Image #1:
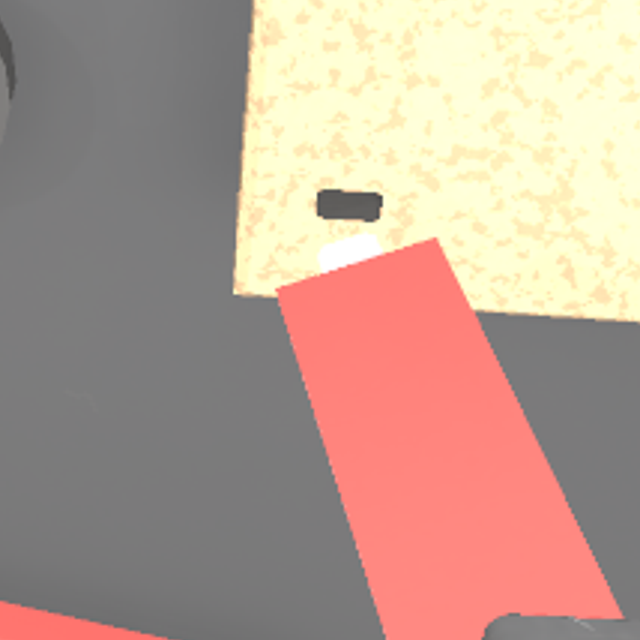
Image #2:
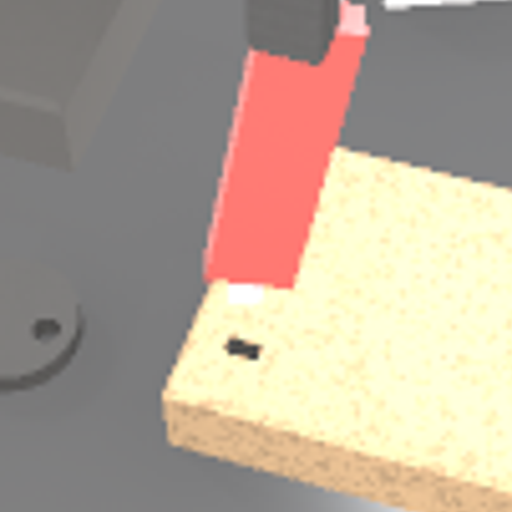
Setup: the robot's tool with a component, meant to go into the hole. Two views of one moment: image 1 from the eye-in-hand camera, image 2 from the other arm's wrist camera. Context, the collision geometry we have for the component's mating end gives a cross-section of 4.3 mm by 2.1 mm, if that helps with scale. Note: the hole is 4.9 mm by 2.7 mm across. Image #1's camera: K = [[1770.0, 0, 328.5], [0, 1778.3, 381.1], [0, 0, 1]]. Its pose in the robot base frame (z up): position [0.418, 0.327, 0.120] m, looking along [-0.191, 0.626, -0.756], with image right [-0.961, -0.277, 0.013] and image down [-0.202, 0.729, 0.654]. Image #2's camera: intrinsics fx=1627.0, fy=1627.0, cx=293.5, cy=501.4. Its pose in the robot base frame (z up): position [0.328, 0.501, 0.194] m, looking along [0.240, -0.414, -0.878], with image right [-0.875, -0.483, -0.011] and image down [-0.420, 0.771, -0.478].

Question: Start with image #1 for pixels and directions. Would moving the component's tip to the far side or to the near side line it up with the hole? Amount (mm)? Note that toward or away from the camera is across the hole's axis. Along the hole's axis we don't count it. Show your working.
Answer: Image #1: tip at [347, 249], hole at [349, 205]
Image #2: tip at [242, 299], hole at [243, 348]
Let g be the gap along the axis, d the offset away from image #1's camera, and s the offset to the right in image #1
s ≈ -0.3 mm
In image #1 it looks 3.0 mm out along the axis: 0.58 g + 0.82 d = 3.0
In image #2 it looks 6.3 mm out along the axis: 0.56 g - 0.8 d - 0.21 s = 6.3
Solving: g = 8.1 mm, d = -2.1 mm
Answer: 2.1 mm to the far side

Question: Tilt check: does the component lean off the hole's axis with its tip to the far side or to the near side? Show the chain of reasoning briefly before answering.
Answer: Tip at [347, 249]
30 mm back along its center line: [452, 514]
If it were straight, that would be at [357, 567]
The difference has a component of 41.5 px to the near side
At about 12.48 px/mm, that's 41.5 / 12.48 = 3.3 mm
Its back end leans asin(3.3 / 30) = 6° that way, so its tip points to the far side
Answer: far side

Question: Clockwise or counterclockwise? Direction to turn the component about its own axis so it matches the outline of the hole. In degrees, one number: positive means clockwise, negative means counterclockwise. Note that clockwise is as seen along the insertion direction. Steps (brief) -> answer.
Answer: Across its tip, its midline runs from [323, 256] to [370, 241]
Matched to the hole, that would run from [323, 249] to [370, 248]
So it's rolled about 19° counterclockwise
Answer: 19

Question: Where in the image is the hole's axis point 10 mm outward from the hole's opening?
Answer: [352, 289]

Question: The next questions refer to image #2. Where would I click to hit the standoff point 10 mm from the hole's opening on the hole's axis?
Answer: [240, 304]

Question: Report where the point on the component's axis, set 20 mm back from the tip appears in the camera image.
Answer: [269, 192]

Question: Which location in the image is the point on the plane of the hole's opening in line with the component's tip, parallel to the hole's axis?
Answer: [244, 335]

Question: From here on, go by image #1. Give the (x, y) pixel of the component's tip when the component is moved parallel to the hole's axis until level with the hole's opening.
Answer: [344, 181]
